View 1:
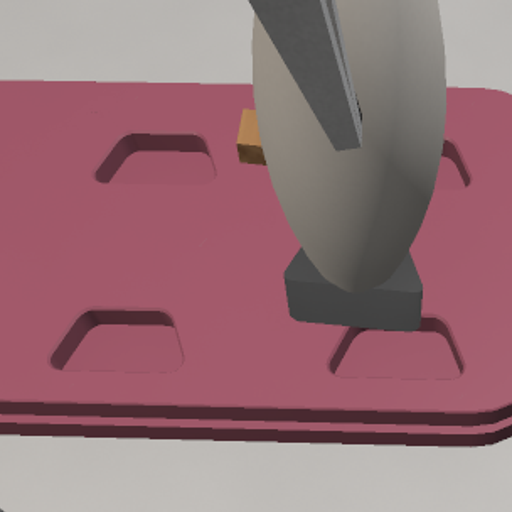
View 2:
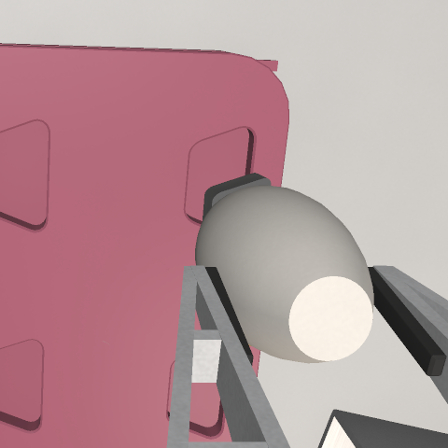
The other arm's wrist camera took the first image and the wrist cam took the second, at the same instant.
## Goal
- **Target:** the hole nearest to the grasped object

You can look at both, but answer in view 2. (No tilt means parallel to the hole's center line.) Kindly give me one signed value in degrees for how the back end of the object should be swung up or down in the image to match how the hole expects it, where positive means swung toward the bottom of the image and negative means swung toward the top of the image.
+6°
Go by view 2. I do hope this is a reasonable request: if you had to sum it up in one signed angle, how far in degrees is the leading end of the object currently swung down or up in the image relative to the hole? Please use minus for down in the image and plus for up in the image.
-6°
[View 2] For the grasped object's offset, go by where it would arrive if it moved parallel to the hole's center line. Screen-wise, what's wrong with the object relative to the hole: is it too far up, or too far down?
It's too far down on the screen.
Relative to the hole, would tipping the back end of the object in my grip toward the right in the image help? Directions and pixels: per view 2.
Yes
